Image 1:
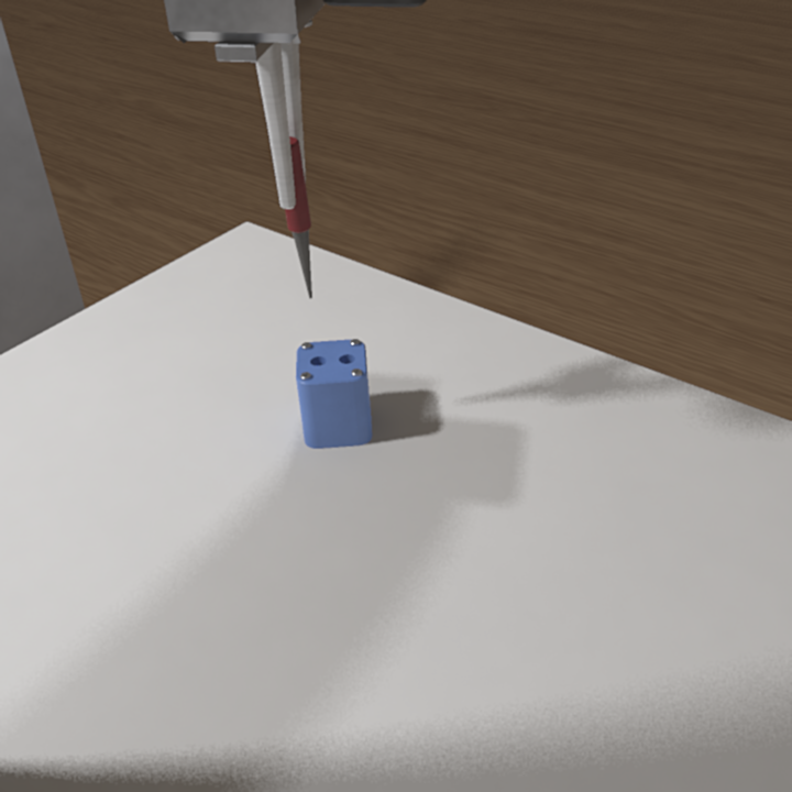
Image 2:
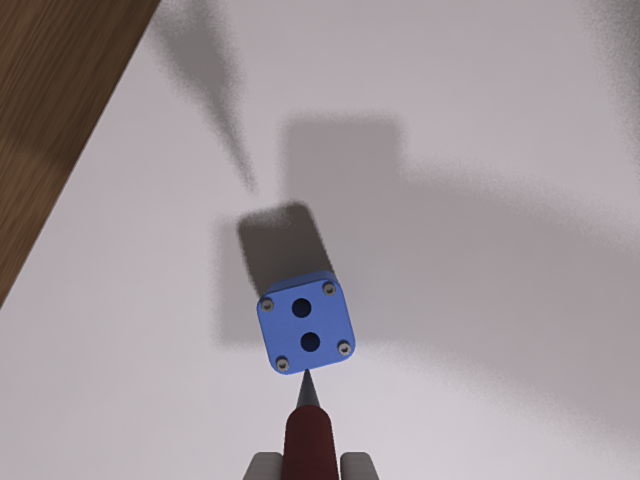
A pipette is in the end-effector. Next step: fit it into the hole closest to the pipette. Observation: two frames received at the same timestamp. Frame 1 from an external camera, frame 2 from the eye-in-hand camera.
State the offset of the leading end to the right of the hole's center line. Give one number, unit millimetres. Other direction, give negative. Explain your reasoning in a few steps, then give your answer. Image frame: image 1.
Leading end at (310, 297), hole at (318, 361)
Gap along the axis ≈ 38.5 mm
Pushed straight in, it lands at (318, 360)
Its miss has a component of 0.1 px to the left
Scale that way ≈ 1.91 px/mm
Offset = 0.1 / 1.91 = 0.1 mm
Answer: -0.1
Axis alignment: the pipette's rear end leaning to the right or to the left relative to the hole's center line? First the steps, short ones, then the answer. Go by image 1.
Leading end at (310, 297)
50 mm back along its center line: (296, 207)
If it were straight, that would be at (300, 206)
The difference has a component of 3.5 px to the left
At about 2.15 px/mm, that's 3.5 / 2.15 = 1.6 mm
Its rear end leans asin(1.6 / 50) = 2° that way, so its leading end points to the right
Answer: left
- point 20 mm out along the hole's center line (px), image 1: (314, 329)
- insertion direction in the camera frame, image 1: [0.04, 0.79, 0.61]
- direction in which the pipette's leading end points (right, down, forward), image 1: [0.07, 0.77, 0.63]
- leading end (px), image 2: (307, 371)
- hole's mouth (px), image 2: (310, 342)
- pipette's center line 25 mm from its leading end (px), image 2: (307, 401)
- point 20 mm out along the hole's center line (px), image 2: (309, 355)
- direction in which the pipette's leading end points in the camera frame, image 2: [-0.04, -0.03, 1.00]
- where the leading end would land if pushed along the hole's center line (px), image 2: (308, 342)
